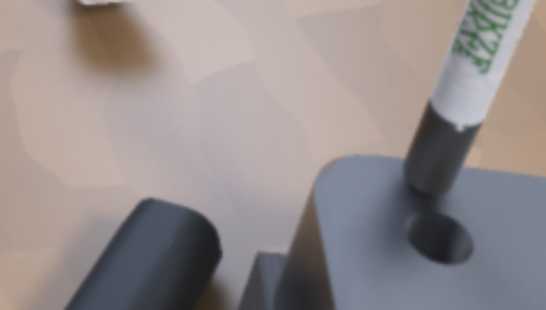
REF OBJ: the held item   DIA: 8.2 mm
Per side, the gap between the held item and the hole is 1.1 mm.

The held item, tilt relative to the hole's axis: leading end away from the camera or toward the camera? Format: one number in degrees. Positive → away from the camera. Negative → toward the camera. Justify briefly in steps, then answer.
Leading end at [426, 178]
30 mm back along its center line: [495, 16]
If it were straight, that would be at [500, 15]
The difference has a component of 2.5 px toward the camera
At about 4.21 px/mm, that's 2.5 / 4.21 = 0.6 mm
Its tail end leans asin(0.6 / 30) = 1° that way, so its leading end points away from the camera
Answer: 1

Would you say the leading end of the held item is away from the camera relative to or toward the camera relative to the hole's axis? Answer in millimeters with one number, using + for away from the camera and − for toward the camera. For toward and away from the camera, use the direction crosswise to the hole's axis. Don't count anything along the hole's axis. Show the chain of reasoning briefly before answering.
Leading end at [426, 178], hole at [439, 237]
Gap along the axis ≈ 1.1 mm
Pushed straight in, it lands at [424, 184]
Its miss has a component of 41.8 px away from the camera
Scale that way ≈ 4.46 px/mm
Offset = 41.8 / 4.46 = 9.4 mm
Answer: 9.4
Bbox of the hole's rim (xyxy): [405, 211, 473, 265]
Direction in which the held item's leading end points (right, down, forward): [-0.34, 0.56, 0.75]
